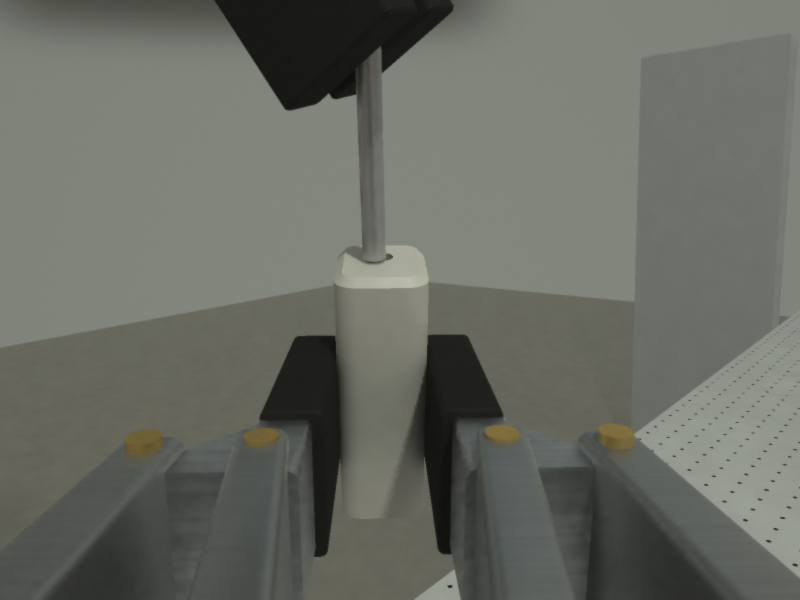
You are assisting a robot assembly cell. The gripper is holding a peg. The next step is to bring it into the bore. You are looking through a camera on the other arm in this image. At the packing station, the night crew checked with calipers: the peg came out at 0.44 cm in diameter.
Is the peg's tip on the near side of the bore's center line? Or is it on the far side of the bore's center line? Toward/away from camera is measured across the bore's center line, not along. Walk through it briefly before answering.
Tip at [374, 260], bore at [379, 256]
Gap along the axis ≈ 0.2 mm
Pushed straight in, it lands at [374, 261]
Its miss has a component of 4.6 px to the near side
Scale that way ≈ 1.67 px/mm
Offset = 4.6 / 1.67 = 2.8 mm
Answer: Near side
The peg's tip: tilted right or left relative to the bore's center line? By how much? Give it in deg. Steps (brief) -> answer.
Tip at [374, 260]
30 mm back along its center line: [369, 95]
If it were straight, that would be at [372, 94]
The difference has a component of 3.3 px left
At about 5.87 px/mm, that's 3.3 / 5.87 = 0.6 mm
Its tail end leans asin(0.6 / 30) = 1° that way, so its tip points right
Answer: Right, 1°
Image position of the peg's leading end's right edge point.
[382, 260]
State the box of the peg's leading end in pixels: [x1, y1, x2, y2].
[366, 257, 382, 263]
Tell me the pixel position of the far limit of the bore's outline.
[379, 252]
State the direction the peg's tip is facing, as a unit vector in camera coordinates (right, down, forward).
[0.01, 0.90, 0.43]
